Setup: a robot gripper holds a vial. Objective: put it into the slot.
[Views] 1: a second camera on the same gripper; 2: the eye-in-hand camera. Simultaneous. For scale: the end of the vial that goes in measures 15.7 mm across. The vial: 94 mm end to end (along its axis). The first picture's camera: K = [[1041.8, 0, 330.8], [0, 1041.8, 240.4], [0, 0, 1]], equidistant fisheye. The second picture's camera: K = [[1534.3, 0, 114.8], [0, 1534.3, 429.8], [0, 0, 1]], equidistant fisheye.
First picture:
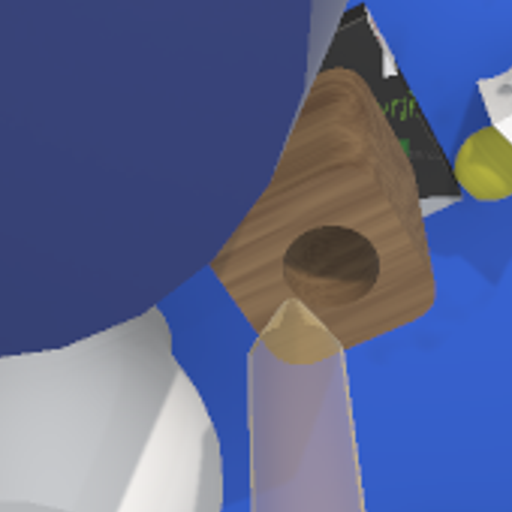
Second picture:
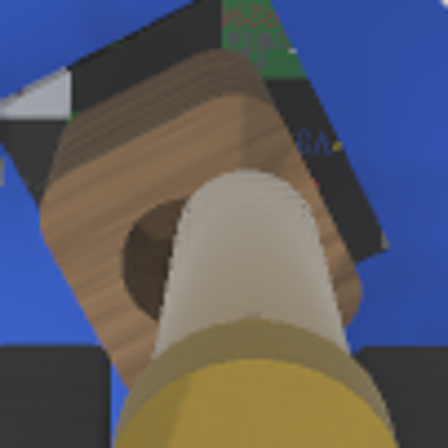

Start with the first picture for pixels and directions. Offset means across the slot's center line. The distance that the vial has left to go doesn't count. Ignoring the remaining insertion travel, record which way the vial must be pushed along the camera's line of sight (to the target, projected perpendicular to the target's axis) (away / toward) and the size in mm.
Toward, 6.7 mm
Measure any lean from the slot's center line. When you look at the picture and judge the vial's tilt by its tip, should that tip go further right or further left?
The tip should go further right.
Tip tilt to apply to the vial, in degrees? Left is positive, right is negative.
-3°
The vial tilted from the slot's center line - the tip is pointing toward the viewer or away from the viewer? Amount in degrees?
3° toward
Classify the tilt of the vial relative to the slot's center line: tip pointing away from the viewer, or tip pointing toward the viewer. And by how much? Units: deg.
3° toward
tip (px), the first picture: (292, 307)
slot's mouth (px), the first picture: (331, 267)
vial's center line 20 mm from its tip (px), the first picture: (298, 385)
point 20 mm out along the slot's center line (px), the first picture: (333, 338)
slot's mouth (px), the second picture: (188, 264)
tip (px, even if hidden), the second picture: (246, 216)
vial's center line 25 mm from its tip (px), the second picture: (247, 261)
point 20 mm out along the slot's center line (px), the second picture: (193, 312)
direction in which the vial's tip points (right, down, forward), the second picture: [0.08, -0.32, 0.94]
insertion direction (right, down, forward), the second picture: [0.02, -0.37, 0.93]
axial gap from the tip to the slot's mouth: 2.3 mm
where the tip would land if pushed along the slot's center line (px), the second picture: (245, 211)
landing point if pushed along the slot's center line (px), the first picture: (292, 300)
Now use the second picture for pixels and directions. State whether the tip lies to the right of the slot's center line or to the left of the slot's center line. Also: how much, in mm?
6.7 mm right
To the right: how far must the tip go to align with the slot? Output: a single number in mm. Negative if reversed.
-6.7
